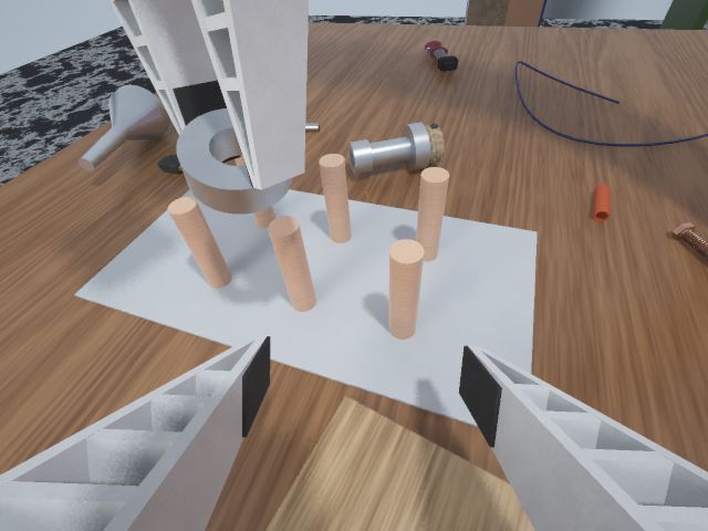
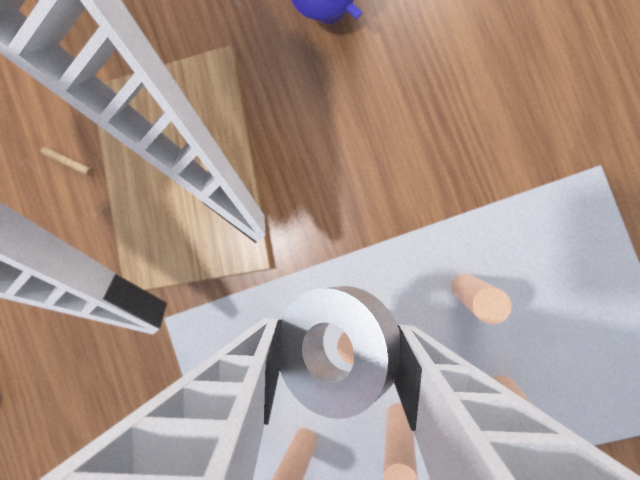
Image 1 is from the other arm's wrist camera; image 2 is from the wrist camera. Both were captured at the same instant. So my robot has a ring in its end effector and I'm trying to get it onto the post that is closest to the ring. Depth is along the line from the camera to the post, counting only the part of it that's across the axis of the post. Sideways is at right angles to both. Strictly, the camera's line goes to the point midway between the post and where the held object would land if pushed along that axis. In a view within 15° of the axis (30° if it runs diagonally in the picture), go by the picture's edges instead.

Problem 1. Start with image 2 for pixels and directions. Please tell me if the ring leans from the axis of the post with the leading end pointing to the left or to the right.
right
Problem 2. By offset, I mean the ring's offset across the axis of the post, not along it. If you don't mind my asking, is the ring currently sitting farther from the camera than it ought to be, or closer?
closer
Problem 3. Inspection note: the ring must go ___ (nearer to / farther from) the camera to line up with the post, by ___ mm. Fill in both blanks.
Farther from, 9.7 mm
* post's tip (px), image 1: [283, 225]
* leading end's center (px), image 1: [241, 173]
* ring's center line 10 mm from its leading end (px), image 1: [237, 151]
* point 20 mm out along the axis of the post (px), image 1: [272, 185]
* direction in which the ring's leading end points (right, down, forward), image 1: [-0.15, 0.47, 0.87]
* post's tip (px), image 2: [353, 347]
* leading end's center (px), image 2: [346, 343]
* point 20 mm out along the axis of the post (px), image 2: [347, 364]
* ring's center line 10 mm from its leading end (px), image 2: [331, 350]
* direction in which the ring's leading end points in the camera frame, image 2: [0.49, 0.04, 0.87]
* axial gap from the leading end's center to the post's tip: 30.4 mm
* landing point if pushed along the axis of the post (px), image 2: [356, 321]
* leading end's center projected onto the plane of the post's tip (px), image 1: [263, 238]
